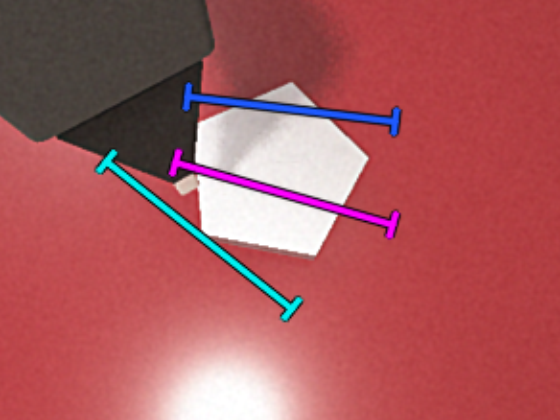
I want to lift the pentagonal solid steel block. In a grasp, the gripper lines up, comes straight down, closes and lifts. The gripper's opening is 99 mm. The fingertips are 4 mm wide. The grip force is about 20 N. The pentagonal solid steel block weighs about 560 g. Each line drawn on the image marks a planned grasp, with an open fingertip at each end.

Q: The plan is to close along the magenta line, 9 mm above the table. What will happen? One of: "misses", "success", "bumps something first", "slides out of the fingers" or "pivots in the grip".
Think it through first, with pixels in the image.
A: Open fingertips: (175, 162) and (392, 224)
Way in: clear.
The fingers overlap it by 10 mm from their tips.
Width at the pads: 65 mm
Once gripped, the pads press on it about 20° from head-on.
Weight: about 560 g
Center of mass: (274, 174), 7 mm horizontally from the middle of where it's gripped
The pads can hold that.
Answer: success
